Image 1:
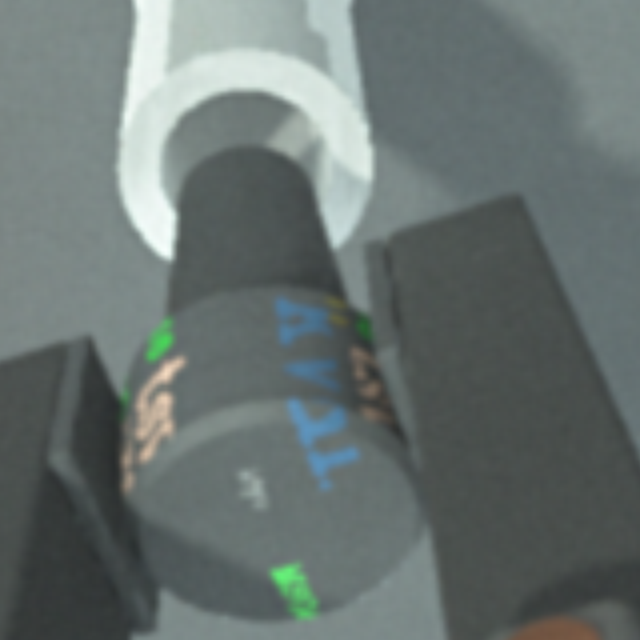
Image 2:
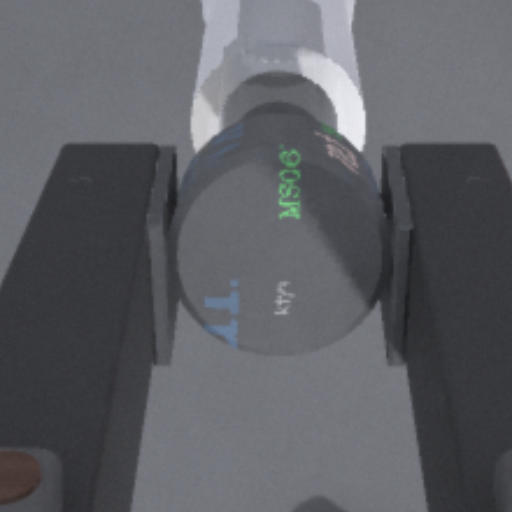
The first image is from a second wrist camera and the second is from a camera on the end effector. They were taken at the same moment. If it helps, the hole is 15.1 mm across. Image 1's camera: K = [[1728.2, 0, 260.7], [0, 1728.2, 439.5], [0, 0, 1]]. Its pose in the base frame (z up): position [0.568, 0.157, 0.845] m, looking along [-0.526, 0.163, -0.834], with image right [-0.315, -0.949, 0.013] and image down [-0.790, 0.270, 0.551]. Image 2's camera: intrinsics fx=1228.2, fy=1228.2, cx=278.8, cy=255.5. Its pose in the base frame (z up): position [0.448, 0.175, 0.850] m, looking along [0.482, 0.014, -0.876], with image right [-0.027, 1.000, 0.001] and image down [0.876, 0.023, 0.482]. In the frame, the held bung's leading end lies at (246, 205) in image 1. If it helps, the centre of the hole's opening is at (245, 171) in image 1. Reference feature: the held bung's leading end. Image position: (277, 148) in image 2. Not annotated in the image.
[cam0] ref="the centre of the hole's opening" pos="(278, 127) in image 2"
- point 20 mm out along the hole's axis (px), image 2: (278, 197)
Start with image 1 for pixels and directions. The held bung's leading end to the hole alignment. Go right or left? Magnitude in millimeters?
0.0 mm
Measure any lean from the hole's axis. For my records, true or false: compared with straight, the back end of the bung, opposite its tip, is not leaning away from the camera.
False
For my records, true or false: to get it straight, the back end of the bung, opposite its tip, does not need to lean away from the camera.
True
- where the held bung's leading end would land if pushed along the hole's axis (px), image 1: (246, 171)
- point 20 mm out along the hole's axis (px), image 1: (247, 280)
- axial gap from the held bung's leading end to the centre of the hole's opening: 6.7 mm
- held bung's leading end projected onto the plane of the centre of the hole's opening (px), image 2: (277, 127)
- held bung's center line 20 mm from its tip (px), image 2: (278, 198)
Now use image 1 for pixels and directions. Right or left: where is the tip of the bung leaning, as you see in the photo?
left
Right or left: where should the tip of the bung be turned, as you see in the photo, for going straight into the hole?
right
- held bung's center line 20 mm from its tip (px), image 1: (261, 355)
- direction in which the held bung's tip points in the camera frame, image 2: [0.00, -0.34, 0.94]
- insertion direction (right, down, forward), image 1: [-0.01, -0.55, 0.83]
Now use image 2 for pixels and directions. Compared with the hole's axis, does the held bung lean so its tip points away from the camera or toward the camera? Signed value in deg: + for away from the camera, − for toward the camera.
8.8
